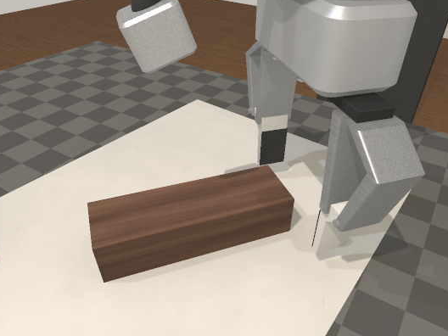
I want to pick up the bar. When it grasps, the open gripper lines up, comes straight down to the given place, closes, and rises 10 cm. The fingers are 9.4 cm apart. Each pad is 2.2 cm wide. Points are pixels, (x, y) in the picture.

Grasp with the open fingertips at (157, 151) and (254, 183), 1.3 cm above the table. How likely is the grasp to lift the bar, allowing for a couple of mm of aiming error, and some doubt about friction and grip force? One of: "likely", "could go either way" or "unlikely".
unlikely
